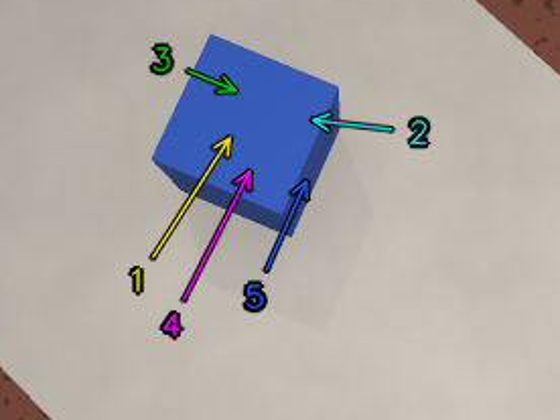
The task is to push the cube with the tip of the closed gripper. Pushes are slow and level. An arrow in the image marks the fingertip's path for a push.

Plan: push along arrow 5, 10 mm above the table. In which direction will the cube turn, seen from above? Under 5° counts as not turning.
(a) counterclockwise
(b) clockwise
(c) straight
a
